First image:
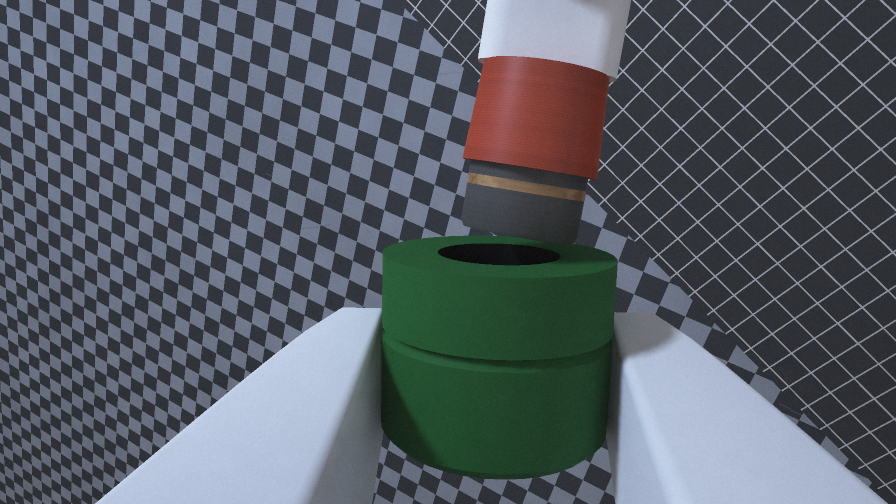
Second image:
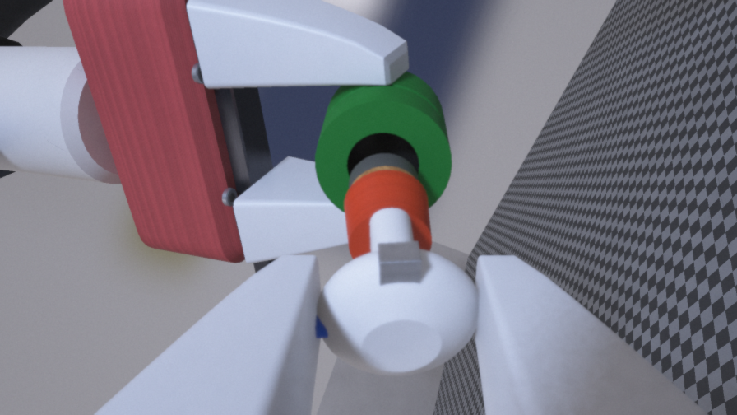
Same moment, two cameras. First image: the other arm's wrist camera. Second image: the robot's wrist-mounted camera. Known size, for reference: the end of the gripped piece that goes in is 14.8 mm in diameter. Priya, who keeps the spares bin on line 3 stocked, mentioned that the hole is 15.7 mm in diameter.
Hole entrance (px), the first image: [498, 253]
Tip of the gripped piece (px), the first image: [517, 233]
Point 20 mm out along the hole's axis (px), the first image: [505, 93]
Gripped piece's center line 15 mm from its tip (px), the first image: [538, 114]
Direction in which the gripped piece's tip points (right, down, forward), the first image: [-0.16, 0.98, 0.11]
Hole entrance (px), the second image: [383, 166]
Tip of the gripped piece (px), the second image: [383, 181]
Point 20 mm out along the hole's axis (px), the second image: [381, 214]
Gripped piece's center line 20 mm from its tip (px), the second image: [390, 242]
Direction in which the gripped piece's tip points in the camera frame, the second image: [-0.04, -0.61, 0.79]
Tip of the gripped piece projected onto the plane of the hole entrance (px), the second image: [383, 175]
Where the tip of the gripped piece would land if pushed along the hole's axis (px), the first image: [517, 254]

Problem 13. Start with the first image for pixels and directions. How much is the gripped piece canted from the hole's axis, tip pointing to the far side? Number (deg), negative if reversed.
-4

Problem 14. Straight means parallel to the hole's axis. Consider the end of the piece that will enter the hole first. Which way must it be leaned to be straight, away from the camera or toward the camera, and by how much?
Away from the camera, 4°

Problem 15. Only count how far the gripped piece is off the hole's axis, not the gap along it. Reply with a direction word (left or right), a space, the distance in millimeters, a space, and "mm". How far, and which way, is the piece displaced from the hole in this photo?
right 2 mm

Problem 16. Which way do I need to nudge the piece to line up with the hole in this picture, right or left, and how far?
Left, 2 mm

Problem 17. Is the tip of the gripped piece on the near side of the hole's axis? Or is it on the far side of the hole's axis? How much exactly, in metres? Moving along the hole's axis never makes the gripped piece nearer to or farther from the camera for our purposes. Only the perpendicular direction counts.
0.000 m

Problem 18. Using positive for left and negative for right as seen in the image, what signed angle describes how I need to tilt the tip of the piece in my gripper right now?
-7°

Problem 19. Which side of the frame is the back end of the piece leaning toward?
Right

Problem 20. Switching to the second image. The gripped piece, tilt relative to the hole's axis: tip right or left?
Left
